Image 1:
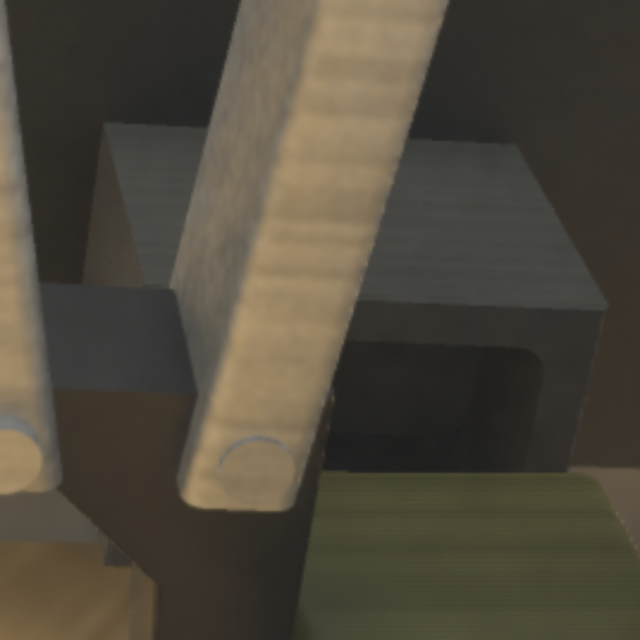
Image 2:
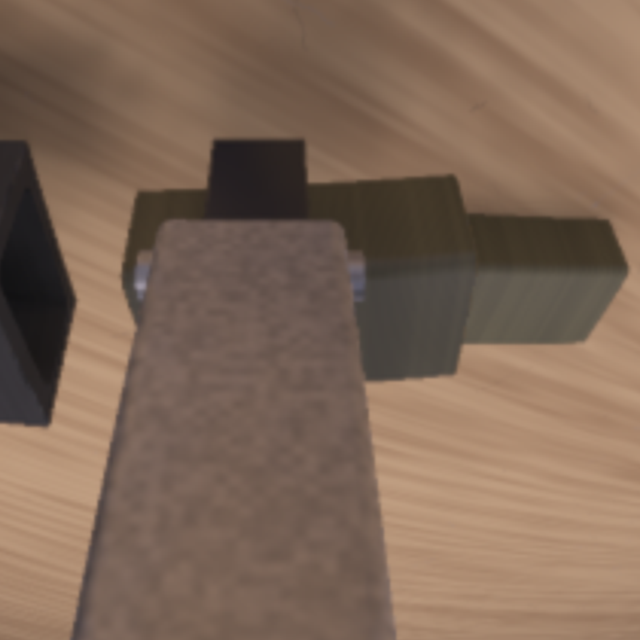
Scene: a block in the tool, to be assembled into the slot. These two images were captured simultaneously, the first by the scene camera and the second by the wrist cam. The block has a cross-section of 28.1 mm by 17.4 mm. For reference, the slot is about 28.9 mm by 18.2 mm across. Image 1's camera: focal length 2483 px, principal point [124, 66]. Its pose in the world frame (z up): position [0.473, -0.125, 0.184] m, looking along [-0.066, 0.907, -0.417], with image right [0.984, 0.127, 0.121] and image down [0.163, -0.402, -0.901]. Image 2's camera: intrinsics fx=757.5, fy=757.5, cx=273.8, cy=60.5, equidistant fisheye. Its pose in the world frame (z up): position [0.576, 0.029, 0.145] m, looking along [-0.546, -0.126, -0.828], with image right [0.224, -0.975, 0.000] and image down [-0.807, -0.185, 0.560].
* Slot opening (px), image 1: [354, 439]
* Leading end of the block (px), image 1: [403, 569]
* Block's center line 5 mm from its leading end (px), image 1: [421, 611]
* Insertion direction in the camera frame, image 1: [-0.12, -0.43, 0.89]
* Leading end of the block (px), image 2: [147, 294]
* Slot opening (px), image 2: [37, 291]
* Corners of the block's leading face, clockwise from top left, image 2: [136, 183], [169, 305], [159, 395], [118, 279]
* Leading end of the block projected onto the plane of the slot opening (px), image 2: [37, 291]
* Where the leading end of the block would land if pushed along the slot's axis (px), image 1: [355, 439]

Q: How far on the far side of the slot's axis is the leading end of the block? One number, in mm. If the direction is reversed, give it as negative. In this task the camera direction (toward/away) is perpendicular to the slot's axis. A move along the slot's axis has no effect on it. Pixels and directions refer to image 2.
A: 0

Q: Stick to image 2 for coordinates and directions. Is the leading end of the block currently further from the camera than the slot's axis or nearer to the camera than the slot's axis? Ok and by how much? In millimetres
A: 0 mm

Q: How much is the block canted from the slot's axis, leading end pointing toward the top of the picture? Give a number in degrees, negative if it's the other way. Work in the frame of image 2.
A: -1

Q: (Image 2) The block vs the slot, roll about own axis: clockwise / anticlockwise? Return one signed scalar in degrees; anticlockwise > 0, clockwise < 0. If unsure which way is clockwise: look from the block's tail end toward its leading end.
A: 0

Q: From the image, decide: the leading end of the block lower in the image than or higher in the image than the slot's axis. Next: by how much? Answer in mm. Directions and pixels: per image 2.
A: 0 mm

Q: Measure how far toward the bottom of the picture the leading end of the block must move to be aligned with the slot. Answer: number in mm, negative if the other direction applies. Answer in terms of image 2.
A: 0

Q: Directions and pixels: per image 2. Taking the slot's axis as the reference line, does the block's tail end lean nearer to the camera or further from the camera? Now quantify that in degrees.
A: Nearer, 2 deg

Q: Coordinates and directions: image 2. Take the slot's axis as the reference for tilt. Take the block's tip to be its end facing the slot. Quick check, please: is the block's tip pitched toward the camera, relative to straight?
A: No

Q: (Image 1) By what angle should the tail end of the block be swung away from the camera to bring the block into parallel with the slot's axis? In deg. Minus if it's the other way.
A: -1
